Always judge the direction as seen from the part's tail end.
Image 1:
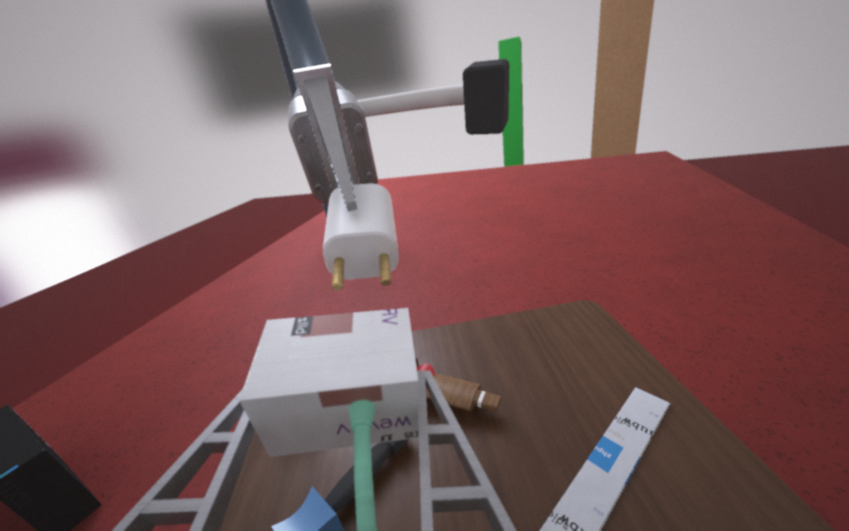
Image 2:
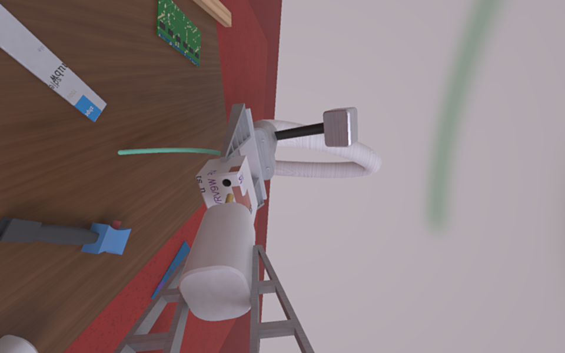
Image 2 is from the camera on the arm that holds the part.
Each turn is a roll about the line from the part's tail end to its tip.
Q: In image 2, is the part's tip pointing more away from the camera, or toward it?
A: Away
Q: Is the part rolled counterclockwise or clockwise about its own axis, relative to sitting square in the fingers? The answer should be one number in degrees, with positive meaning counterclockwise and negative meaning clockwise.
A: 6
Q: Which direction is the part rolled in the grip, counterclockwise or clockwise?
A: Counterclockwise
